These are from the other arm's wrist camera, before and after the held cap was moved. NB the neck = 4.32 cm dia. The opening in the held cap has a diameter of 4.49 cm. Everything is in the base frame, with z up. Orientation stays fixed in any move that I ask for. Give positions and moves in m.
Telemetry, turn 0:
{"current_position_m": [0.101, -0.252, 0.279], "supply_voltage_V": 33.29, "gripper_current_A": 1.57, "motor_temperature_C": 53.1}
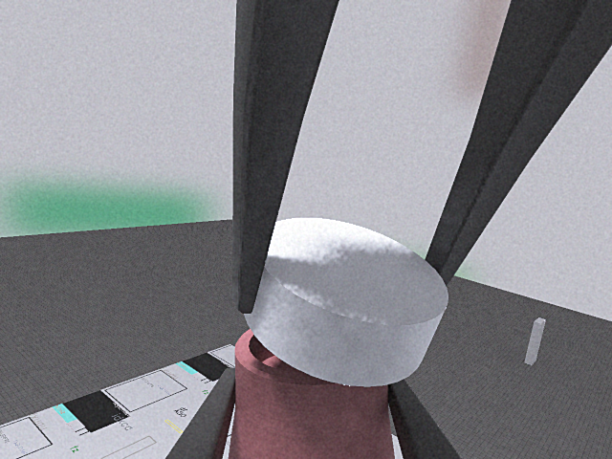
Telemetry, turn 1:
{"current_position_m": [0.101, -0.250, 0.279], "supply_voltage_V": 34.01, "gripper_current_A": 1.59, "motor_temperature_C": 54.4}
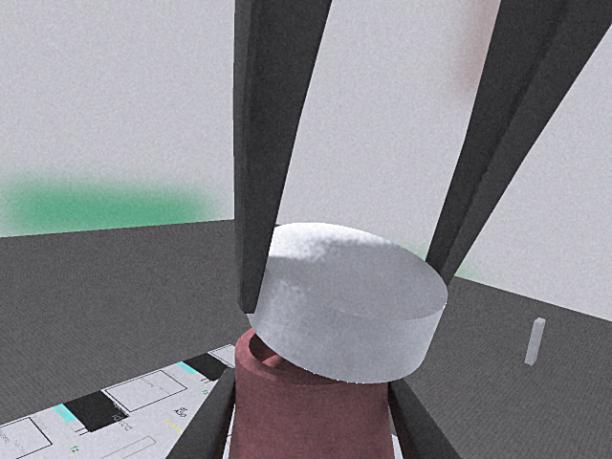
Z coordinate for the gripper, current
0.279

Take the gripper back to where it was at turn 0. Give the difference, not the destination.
[0.000, -0.002, 0.000]
